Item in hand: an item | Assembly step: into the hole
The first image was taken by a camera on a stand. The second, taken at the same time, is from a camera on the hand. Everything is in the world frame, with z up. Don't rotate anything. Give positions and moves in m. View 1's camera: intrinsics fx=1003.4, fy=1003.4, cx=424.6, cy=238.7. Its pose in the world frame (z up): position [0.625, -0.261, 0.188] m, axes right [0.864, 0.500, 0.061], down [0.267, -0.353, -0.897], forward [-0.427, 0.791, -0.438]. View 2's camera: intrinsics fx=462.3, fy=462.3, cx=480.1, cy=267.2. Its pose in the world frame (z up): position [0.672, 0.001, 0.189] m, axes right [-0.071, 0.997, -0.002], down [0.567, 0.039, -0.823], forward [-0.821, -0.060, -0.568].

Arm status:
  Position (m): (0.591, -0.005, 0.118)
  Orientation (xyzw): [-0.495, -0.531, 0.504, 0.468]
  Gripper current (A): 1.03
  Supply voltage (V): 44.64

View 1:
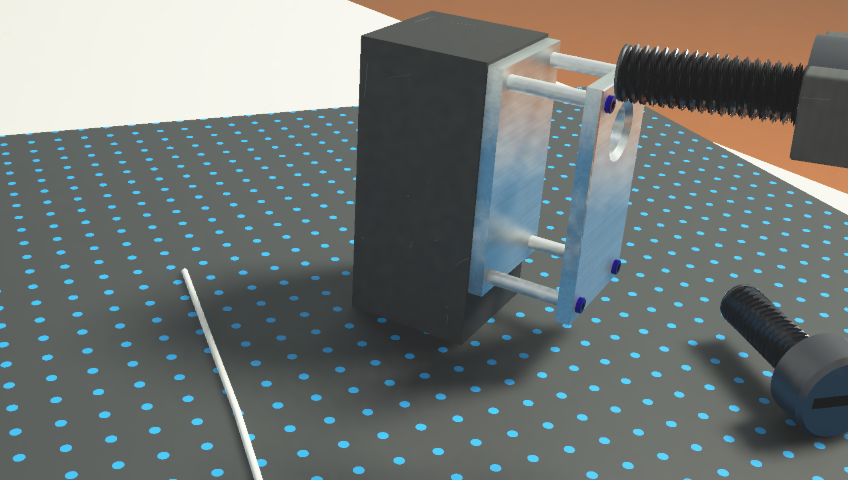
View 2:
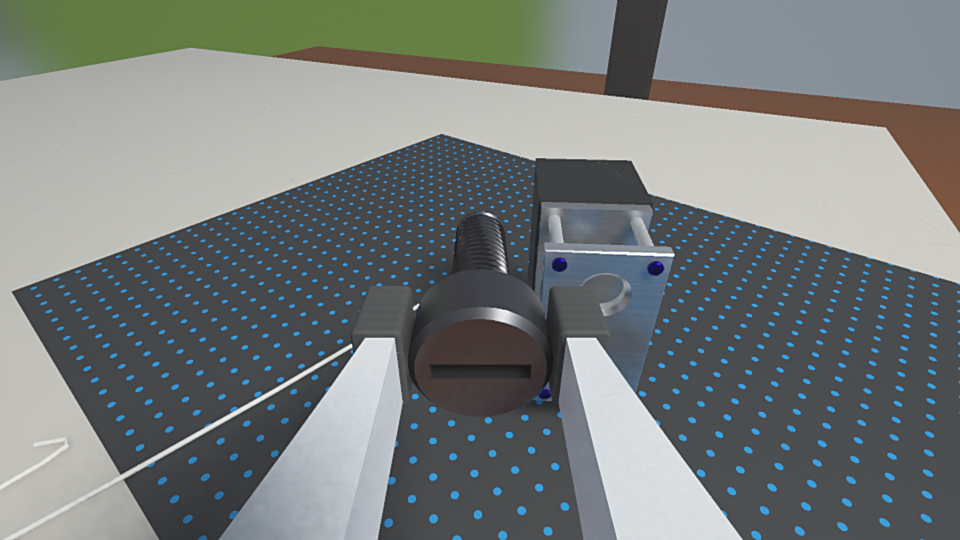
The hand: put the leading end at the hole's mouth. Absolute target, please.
(0.579, 0.040, 0.086)

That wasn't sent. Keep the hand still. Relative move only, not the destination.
(0.000, 0.000, 0.000)
